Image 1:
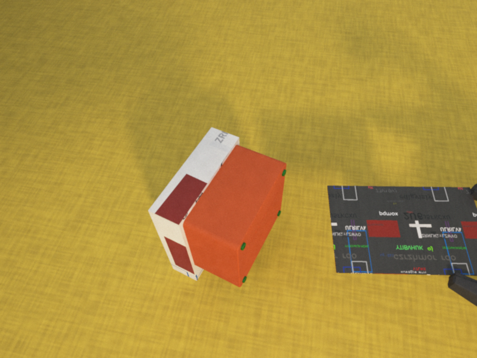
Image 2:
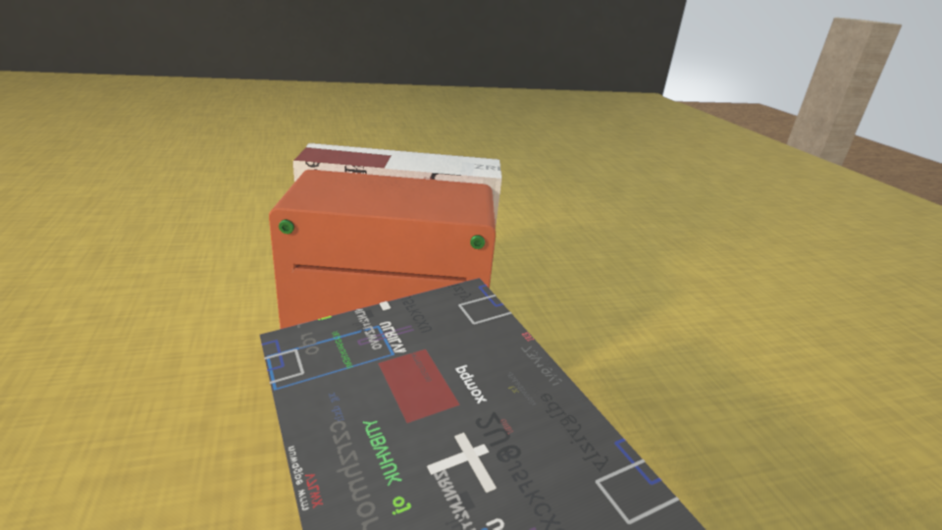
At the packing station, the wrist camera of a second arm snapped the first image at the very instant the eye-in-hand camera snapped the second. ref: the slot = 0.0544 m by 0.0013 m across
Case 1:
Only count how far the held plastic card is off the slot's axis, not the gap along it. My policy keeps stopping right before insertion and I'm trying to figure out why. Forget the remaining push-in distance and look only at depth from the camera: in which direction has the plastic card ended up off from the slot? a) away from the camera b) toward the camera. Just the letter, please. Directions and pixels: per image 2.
b
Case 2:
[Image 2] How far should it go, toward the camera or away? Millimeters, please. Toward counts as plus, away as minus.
-16.0 mm
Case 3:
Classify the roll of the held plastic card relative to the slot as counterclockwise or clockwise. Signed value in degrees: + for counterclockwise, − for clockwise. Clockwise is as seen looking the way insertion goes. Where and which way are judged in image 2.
6
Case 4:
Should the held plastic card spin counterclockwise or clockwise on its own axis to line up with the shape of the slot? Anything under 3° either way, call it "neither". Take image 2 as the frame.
clockwise
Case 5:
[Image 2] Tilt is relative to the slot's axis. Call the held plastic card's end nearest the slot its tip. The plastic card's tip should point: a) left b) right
b
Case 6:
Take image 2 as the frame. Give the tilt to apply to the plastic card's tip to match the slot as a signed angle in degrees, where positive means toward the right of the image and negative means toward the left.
+25°
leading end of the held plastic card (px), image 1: (331, 226)
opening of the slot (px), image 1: (263, 219)
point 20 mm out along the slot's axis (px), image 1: (292, 231)
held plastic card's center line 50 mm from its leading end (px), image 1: (419, 227)
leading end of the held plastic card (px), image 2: (377, 304)
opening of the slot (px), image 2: (381, 273)
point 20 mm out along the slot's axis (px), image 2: (370, 308)
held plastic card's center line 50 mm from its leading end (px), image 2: (465, 462)
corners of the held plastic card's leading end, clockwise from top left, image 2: (265, 332), (474, 278), (474, 281), (266, 335)
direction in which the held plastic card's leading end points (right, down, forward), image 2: [-0.43, -0.47, 0.77]
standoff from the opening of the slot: 40.8 mm
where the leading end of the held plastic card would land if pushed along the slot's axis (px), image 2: (398, 231)
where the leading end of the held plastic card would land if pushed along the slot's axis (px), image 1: (267, 200)
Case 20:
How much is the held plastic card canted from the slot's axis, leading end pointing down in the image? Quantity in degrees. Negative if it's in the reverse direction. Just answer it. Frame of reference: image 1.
22
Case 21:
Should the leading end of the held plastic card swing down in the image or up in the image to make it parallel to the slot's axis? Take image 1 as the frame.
up
